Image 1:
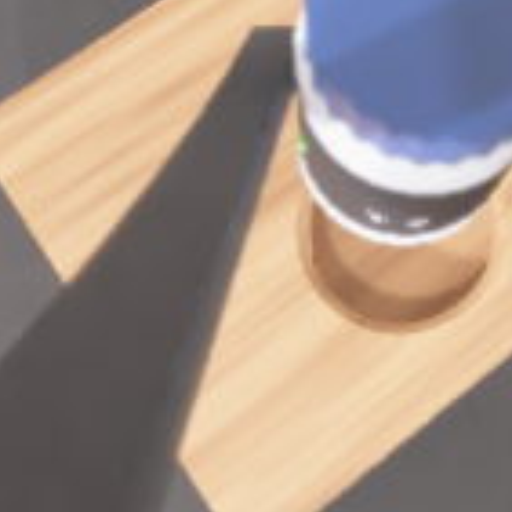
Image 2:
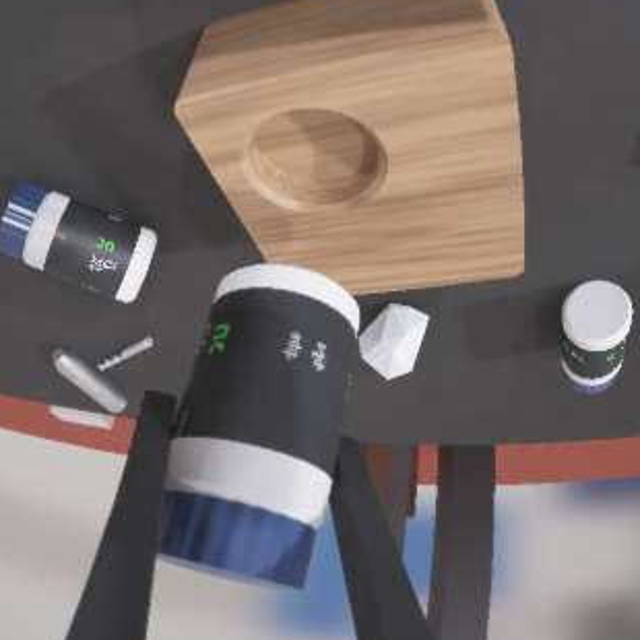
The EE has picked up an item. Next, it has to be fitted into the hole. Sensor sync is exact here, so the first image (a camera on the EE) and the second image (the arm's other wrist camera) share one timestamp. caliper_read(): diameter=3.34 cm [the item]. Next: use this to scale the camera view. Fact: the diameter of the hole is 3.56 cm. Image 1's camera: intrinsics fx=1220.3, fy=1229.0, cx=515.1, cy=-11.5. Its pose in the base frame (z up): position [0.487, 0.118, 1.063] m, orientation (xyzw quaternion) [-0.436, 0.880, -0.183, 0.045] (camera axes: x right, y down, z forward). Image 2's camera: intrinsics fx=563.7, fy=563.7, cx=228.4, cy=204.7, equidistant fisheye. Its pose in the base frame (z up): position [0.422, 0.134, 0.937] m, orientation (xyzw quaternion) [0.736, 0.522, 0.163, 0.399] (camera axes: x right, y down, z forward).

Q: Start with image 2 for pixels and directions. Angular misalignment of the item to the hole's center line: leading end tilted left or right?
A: right
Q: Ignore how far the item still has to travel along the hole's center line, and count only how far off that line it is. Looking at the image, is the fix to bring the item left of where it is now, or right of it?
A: The fix is to bring it right.
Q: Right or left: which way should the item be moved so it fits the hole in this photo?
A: right
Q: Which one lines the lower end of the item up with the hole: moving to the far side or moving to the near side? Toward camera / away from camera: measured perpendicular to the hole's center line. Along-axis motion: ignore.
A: near side
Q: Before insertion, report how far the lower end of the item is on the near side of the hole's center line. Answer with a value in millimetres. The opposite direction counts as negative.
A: -6
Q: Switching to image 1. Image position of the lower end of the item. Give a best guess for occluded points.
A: (403, 140)
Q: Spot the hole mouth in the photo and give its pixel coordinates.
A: (402, 224)
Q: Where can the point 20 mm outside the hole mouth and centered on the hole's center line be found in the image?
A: (401, 203)
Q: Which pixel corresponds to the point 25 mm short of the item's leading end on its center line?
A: (416, 97)
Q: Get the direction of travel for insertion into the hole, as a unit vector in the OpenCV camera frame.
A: [-0.08, 0.36, 0.93]
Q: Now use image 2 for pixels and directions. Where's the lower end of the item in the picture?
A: (289, 301)
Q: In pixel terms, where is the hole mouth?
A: (313, 165)
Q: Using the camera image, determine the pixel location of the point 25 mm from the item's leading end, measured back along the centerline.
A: (265, 399)
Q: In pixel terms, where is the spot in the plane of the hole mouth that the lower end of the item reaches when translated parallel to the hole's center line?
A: (304, 180)
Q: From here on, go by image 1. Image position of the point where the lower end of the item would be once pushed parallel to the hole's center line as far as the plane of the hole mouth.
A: (404, 190)
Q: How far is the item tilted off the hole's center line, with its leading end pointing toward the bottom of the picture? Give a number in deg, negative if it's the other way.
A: 0
